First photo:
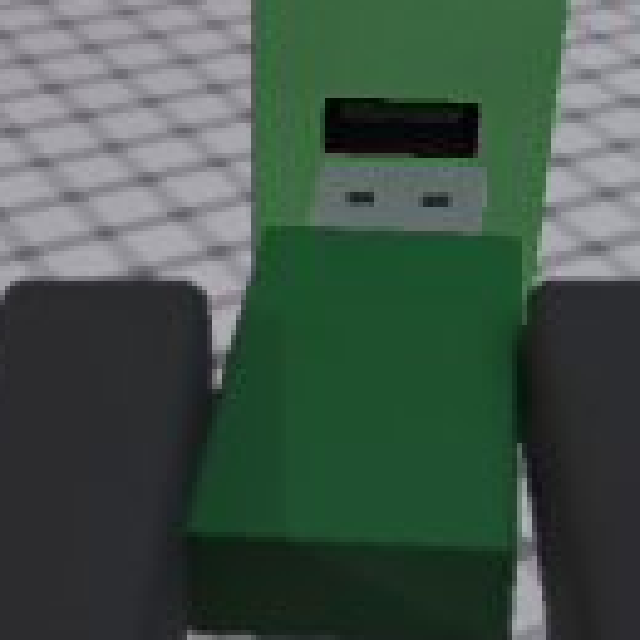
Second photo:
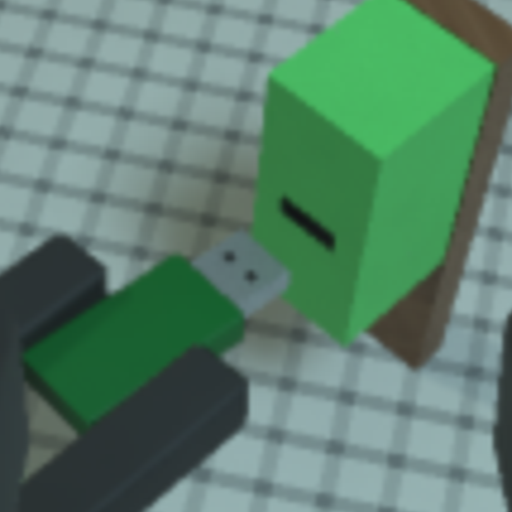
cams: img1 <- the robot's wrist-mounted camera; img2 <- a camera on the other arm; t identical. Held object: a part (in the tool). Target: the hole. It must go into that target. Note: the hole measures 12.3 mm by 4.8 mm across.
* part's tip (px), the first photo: (403, 189)
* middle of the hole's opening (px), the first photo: (400, 128)
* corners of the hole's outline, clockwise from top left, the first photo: (324, 97), (480, 103), (475, 158), (322, 152)
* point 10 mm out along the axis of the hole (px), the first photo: (403, 188)
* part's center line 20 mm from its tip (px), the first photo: (382, 338)
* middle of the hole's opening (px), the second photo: (307, 223)
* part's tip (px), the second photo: (265, 257)
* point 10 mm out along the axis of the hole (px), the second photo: (267, 256)
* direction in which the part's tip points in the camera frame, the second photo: [0.74, -0.55, 0.38]
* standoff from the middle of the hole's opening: 10.4 mm
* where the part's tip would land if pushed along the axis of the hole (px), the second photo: (307, 223)
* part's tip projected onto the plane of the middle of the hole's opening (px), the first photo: (401, 126)

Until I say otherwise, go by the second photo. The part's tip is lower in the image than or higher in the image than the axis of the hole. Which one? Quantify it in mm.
higher, 0.1 mm

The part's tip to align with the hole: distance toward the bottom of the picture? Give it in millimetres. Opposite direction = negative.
0.1

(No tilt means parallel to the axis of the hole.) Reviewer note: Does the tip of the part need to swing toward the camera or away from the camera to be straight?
The tip needs to swing 2° away from the camera.

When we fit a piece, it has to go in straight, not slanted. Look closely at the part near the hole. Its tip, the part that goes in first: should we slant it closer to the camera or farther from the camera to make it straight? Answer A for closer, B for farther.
B
